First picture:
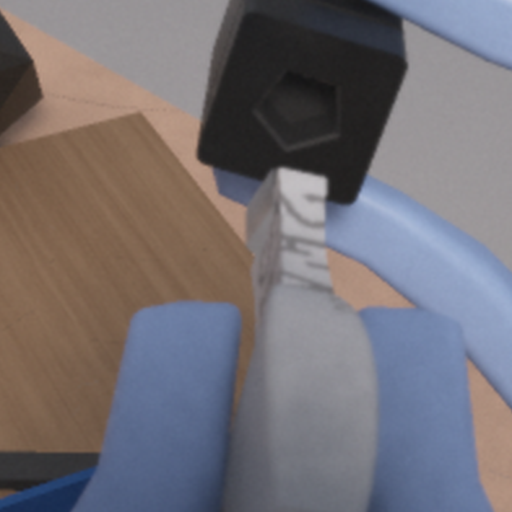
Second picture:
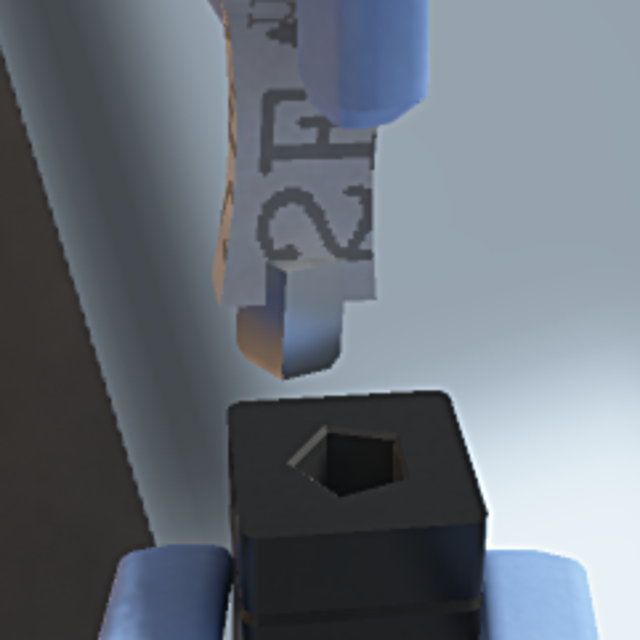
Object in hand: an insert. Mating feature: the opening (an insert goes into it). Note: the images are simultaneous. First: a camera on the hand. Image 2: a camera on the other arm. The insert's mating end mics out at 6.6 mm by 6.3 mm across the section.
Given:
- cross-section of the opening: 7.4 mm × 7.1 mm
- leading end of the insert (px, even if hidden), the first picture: [287, 197]
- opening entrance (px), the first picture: [300, 111]
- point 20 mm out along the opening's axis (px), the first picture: [296, 224]
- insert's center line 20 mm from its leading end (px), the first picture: [290, 322]
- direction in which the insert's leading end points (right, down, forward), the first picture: [-0.03, -0.32, 0.95]
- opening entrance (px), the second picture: [351, 458]
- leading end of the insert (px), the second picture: [289, 356]
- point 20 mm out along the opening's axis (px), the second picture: [356, 186]
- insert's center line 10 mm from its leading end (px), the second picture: [297, 216]
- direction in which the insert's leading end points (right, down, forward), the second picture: [-0.07, 0.89, 0.46]
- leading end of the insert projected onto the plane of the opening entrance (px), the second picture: [290, 465]
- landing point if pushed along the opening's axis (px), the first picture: [289, 151]

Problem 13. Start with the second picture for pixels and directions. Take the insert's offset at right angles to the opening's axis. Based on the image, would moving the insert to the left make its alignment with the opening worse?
Yes

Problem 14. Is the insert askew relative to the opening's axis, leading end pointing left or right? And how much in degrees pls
3° left

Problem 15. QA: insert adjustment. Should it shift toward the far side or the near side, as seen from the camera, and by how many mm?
Far side, 0.8 mm

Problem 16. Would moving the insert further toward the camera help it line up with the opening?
No
